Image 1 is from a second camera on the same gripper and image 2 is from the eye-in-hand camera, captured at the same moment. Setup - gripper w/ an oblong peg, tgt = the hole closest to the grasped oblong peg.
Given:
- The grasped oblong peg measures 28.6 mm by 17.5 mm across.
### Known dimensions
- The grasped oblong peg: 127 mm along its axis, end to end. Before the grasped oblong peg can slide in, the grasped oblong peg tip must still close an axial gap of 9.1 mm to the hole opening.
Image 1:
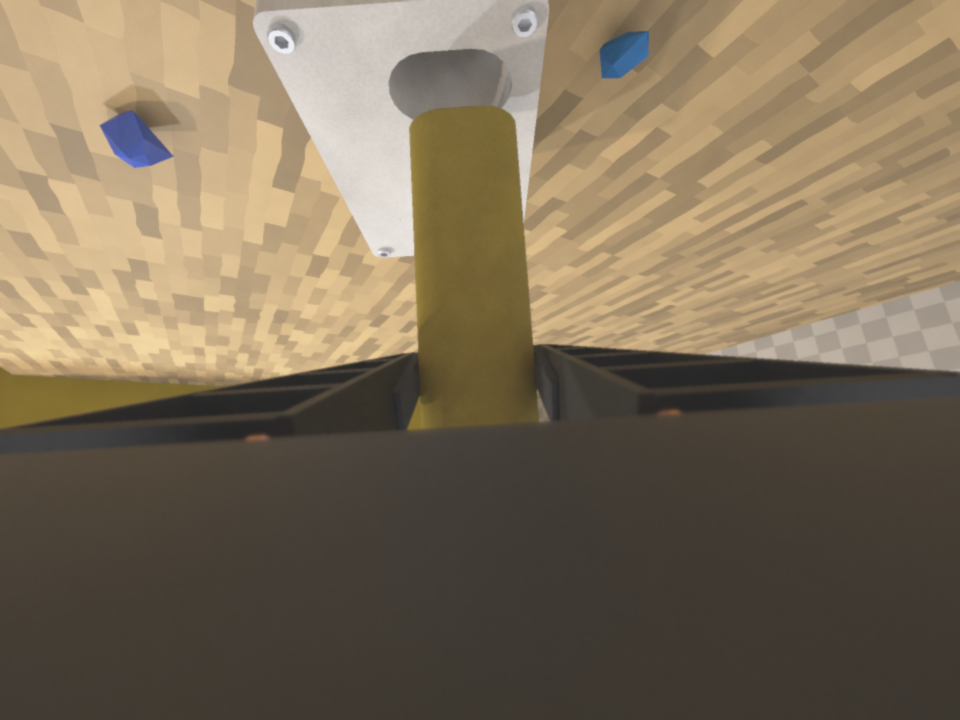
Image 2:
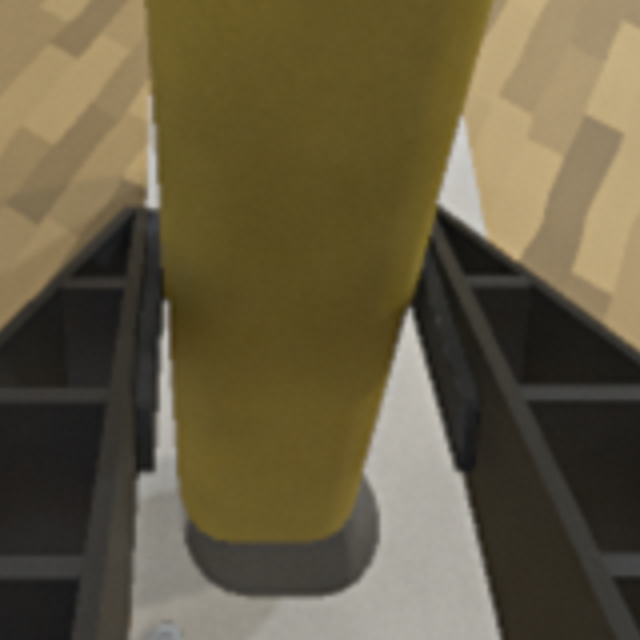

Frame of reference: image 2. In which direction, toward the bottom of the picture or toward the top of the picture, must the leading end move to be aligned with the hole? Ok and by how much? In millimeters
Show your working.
Leading end at [266, 480], hole at [280, 516]
Gap along the axis ≈ 9.1 mm
Pushed straight in, it lands at [264, 491]
Its miss has a component of 25.0 px toward the top of the picture
Scale that way ≈ 7.07 px/mm
Offset = 25.0 / 7.07 = 3.5 mm
=> down, 3.5 mm
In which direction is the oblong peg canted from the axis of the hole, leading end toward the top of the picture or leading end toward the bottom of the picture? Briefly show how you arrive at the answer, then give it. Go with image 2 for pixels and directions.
Leading end at [266, 480]
50 mm back along its center line: [280, 339]
If it were straight, that would be at [285, 396]
The difference has a component of 58.1 px toward the top of the picture
At about 8.7 px/mm, that's 58.1 / 8.7 = 6.7 mm
Its rear end leans asin(6.7 / 50) = 8° that way, so its leading end points toward the bottom of the picture
=> down
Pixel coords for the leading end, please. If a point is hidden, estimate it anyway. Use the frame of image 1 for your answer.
[462, 127]
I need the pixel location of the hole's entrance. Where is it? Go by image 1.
[450, 89]
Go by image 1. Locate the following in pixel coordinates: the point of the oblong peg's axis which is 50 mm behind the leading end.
[473, 308]
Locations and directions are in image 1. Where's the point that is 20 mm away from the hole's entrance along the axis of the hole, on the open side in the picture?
[453, 151]
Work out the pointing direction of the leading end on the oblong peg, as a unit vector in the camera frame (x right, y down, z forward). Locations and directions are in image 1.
[-0.06, -0.99, 0.14]
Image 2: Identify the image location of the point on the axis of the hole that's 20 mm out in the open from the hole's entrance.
[288, 492]
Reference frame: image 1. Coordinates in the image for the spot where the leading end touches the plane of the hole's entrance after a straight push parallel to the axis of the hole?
[461, 100]
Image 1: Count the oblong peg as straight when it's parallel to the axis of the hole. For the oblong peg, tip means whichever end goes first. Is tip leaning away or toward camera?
toward
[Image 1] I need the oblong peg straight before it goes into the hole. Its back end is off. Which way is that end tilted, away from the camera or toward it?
Away from the camera.
